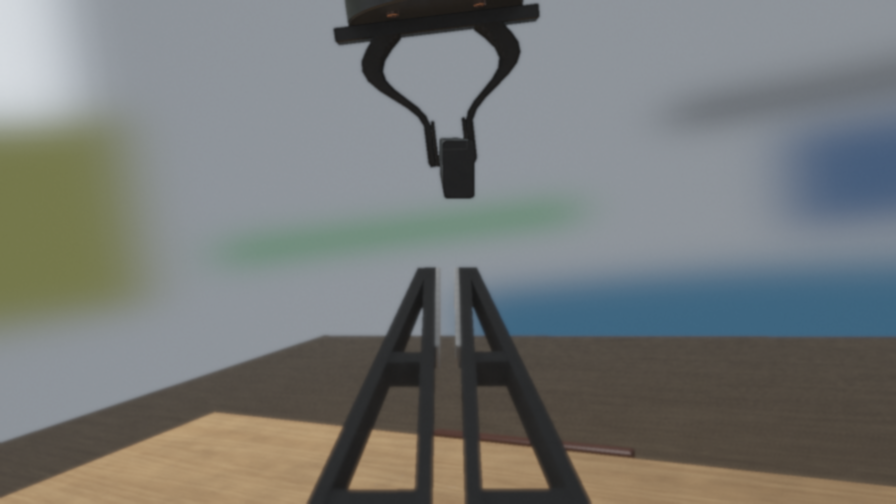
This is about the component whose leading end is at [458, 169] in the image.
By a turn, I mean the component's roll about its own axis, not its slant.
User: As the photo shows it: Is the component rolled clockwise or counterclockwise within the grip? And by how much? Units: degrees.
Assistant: clockwise, 6 degrees
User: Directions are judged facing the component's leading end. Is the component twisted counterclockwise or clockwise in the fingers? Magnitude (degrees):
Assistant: clockwise, 6 degrees
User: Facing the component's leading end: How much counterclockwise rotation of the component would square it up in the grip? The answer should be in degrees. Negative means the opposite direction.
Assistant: 6
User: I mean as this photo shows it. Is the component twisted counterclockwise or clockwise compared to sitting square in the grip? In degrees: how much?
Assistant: clockwise, 6 degrees
